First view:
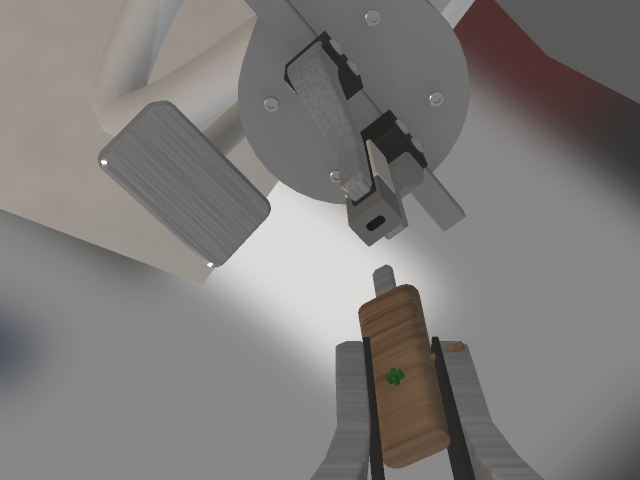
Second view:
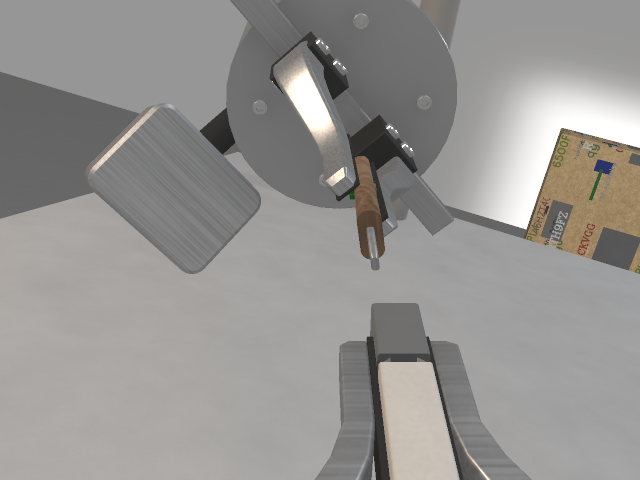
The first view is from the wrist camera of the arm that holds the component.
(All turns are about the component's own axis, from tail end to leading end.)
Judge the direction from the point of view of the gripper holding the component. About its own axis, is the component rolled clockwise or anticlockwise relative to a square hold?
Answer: Anticlockwise
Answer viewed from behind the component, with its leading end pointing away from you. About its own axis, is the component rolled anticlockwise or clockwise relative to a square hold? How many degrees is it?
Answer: 32 degrees anticlockwise
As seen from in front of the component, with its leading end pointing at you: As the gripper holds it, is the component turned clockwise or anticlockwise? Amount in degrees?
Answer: 32 degrees clockwise
